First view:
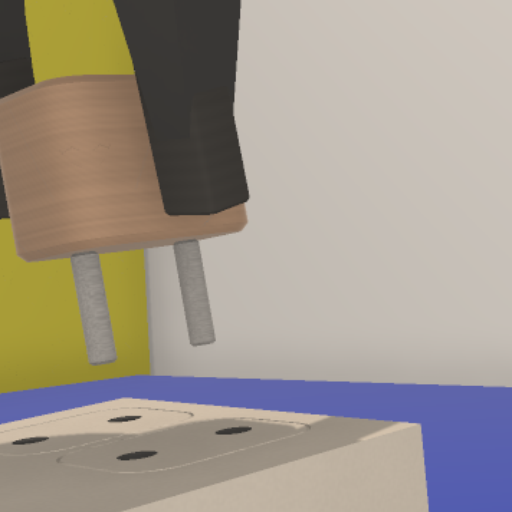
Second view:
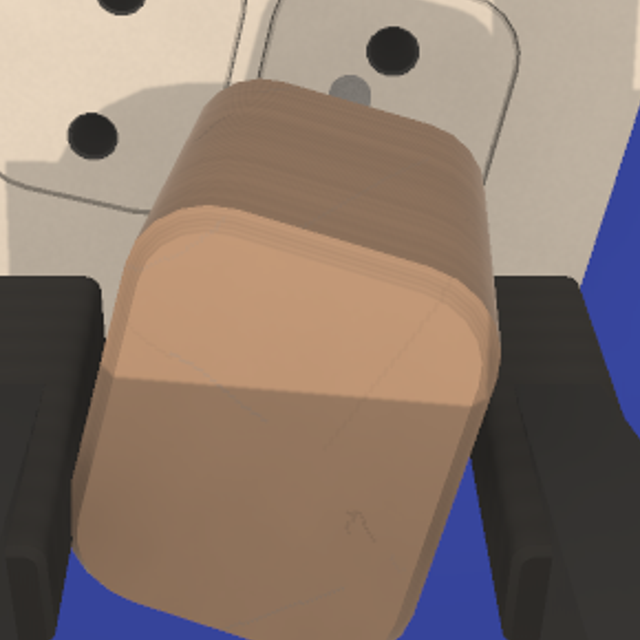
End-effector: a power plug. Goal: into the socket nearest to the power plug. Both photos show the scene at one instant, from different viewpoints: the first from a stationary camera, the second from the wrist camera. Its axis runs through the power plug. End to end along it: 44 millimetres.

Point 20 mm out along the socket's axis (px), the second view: (381, 206)
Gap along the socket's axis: 14.7 mm
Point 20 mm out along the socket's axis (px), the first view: (172, 322)
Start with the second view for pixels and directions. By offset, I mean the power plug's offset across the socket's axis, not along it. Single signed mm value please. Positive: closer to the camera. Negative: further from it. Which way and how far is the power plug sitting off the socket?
1.3
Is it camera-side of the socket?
Yes.
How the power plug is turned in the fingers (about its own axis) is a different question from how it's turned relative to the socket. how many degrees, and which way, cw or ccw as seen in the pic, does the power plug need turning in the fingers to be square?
14° ccw
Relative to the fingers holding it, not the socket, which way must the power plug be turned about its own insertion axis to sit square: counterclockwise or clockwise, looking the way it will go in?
Counterclockwise
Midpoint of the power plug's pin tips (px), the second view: (327, 172)
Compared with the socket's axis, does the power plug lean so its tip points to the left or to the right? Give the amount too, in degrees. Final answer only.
5° right
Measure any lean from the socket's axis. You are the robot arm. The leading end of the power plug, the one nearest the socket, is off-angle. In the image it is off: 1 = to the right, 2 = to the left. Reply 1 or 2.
1
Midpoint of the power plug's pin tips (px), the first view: (155, 353)
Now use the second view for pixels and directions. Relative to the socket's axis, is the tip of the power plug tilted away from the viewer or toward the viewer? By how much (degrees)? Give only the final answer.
1° away
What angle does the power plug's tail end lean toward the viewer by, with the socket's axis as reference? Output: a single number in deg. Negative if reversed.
1
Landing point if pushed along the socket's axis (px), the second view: (327, 116)
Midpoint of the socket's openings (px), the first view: (186, 442)
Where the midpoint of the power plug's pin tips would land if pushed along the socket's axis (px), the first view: (165, 440)
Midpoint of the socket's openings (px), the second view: (373, 124)
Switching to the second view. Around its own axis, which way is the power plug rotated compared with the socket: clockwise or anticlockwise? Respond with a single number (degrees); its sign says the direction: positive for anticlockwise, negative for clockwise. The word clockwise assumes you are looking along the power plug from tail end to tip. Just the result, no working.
-2
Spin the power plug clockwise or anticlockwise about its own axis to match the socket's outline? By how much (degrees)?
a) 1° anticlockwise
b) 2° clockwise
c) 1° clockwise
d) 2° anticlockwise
d
